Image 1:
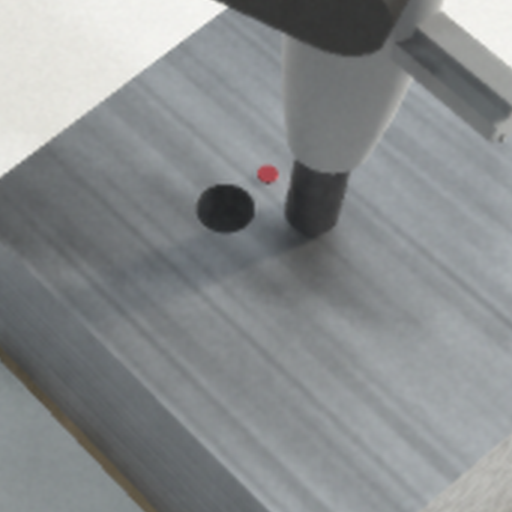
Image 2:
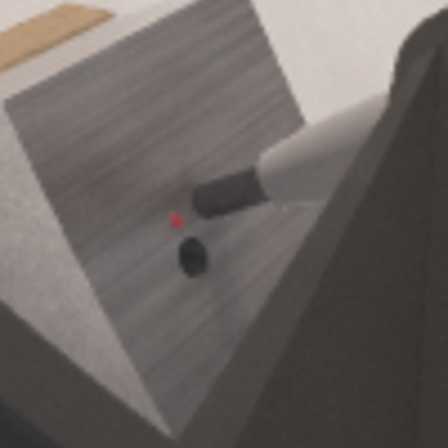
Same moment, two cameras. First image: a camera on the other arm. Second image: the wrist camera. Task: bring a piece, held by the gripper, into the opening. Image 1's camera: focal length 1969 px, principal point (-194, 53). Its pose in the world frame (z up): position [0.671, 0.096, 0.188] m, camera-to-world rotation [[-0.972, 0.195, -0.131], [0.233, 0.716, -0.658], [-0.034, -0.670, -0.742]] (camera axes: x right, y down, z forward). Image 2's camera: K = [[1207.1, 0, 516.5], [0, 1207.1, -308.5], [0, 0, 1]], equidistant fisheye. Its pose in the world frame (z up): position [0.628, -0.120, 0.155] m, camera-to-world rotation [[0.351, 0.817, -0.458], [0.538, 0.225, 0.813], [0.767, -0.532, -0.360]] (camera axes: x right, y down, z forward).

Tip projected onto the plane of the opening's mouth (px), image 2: (202, 202)
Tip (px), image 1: (311, 213)
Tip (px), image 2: (204, 202)
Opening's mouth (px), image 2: (193, 257)
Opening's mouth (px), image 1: (225, 208)
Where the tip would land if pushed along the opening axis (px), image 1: (310, 215)

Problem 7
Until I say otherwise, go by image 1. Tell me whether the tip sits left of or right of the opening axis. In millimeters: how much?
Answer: Right, 8 mm

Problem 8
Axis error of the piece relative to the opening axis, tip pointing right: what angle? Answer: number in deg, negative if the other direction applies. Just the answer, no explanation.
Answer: -5.5

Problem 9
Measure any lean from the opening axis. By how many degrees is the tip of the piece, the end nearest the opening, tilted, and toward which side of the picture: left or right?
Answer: 5.5° to the left
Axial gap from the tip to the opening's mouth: 0 mm
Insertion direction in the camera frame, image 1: [0.18, 0.58, 0.80]
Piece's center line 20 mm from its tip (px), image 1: (339, 97)
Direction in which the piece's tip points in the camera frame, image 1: [0.08, 0.58, 0.81]
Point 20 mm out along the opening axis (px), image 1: (223, 94)

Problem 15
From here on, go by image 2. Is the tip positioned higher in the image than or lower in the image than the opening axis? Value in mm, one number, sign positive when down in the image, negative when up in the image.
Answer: -7
